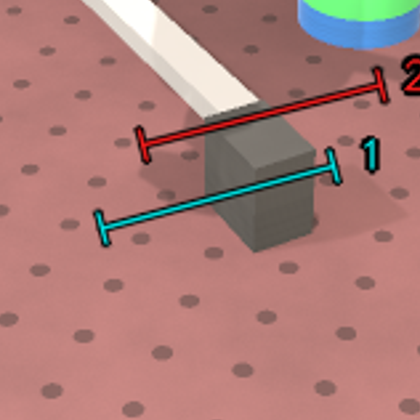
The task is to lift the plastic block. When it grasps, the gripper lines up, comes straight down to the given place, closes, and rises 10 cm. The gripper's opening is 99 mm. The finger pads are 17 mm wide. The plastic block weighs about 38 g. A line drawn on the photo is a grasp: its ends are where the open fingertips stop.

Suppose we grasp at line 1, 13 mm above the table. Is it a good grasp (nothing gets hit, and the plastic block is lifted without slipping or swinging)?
Yes.
